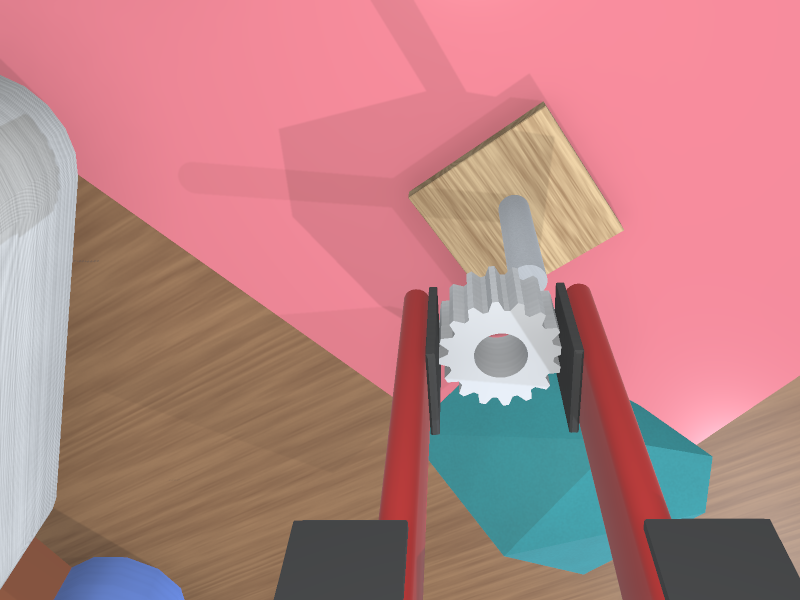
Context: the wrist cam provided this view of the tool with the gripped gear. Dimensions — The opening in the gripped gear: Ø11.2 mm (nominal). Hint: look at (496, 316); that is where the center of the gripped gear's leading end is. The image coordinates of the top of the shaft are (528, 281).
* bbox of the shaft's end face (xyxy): [509, 264, 547, 297]
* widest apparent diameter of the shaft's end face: 38 px
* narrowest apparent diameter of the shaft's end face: 33 px
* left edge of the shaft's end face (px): (509, 284)
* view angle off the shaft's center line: 29 degrees
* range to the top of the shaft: 18.8 cm
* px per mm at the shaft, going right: 3.8

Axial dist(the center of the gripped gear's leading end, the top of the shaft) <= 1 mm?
no
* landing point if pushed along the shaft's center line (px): (490, 259)

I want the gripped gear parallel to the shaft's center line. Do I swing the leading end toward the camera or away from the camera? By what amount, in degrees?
0 degrees

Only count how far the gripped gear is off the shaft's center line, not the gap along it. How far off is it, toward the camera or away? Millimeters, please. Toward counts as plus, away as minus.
+8.3 mm
